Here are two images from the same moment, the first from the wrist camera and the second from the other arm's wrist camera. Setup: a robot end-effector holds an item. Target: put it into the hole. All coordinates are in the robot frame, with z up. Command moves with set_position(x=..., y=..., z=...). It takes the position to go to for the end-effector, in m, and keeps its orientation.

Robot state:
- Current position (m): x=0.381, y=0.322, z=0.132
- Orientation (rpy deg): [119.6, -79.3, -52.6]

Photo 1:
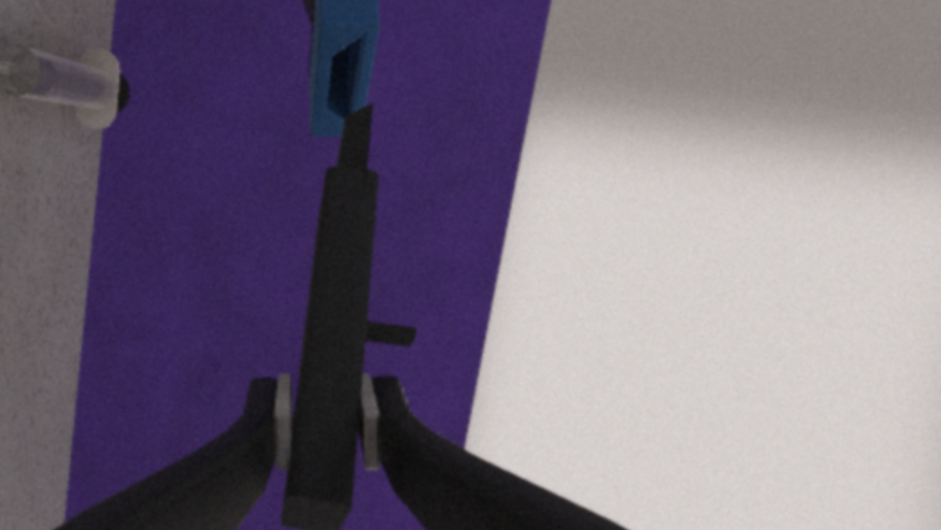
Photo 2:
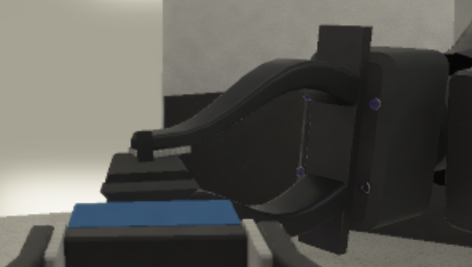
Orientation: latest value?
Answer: [119.6, -79.3, -52.6]
